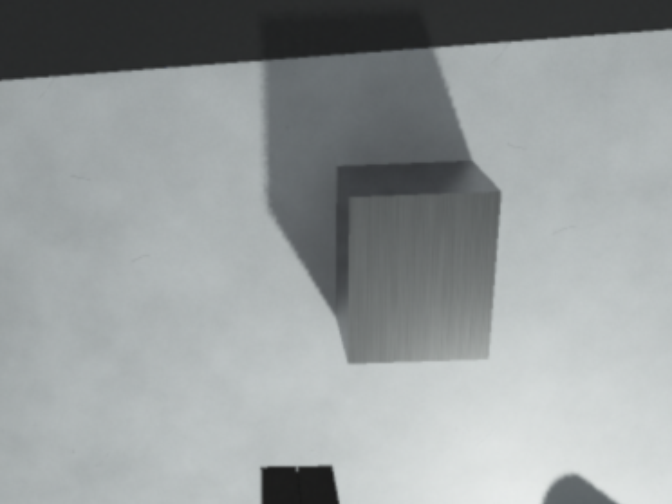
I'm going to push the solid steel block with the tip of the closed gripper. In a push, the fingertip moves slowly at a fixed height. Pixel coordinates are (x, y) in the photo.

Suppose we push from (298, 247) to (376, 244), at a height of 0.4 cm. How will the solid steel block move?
It slides along with almost no turn.
